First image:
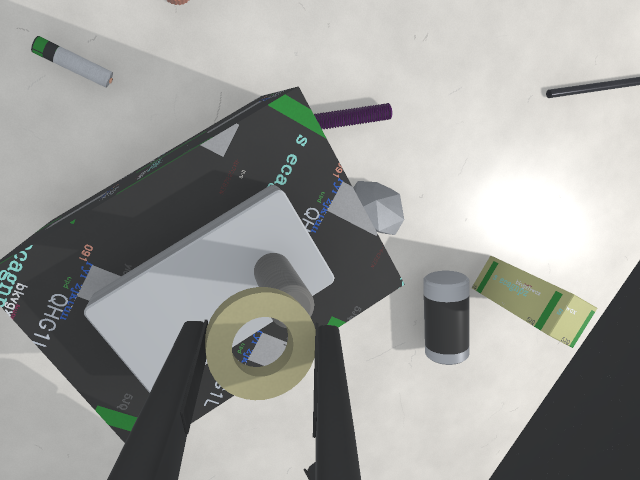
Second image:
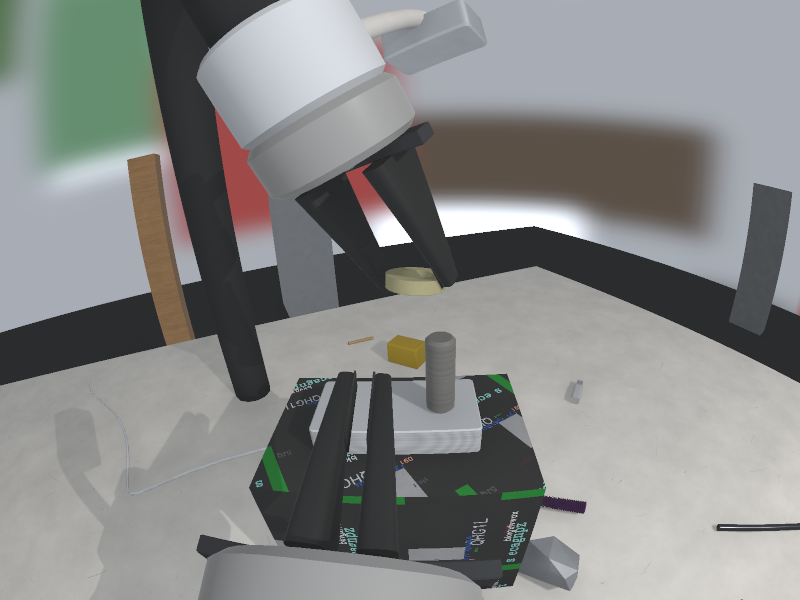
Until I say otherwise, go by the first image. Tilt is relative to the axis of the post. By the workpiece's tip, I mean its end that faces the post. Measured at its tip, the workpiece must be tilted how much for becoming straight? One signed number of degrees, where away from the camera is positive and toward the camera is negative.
-5°
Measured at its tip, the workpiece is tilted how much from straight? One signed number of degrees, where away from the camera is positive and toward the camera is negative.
+5°
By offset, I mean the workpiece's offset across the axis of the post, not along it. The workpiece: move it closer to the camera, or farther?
Farther
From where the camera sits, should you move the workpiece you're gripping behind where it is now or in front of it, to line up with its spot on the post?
Behind
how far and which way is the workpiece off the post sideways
14 mm left
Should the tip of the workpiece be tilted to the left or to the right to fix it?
The tip should be tilted to the right.
